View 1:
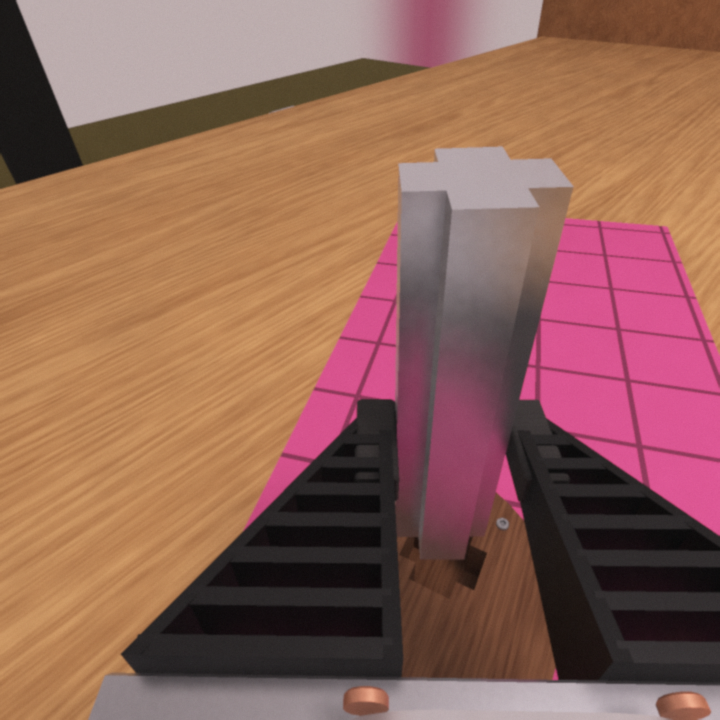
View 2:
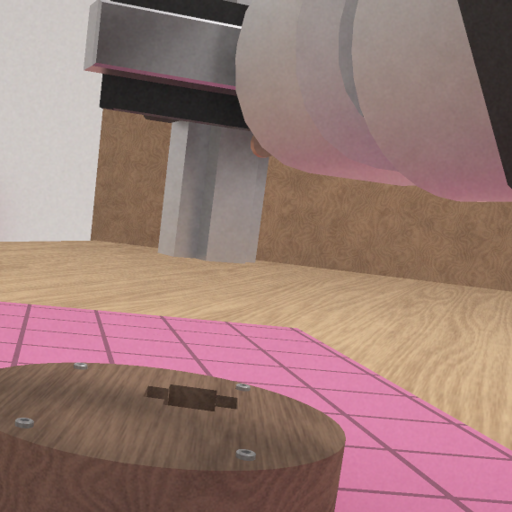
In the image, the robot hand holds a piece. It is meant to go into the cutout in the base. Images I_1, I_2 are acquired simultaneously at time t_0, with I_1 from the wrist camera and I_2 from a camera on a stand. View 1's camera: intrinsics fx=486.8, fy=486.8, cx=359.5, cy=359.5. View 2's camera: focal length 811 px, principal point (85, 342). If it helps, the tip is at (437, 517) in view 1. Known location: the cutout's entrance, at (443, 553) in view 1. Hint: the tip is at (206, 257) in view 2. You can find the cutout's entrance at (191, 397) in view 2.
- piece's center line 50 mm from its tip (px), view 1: (454, 379)
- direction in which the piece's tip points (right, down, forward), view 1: [0.04, 0.75, 0.66]
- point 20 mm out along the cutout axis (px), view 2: (199, 327)
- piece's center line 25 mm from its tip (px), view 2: (218, 158)
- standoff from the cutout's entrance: 39.8 mm
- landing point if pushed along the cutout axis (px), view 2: (187, 407)
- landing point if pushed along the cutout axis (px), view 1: (429, 585)
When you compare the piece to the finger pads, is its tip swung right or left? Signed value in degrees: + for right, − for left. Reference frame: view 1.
1
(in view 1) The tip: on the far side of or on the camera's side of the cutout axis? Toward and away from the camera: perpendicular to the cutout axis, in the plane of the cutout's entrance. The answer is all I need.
camera's side
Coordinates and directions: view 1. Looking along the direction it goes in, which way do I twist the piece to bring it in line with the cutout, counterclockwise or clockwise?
Twist it 27° clockwise.
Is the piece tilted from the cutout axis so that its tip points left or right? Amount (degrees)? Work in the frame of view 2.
0 deg
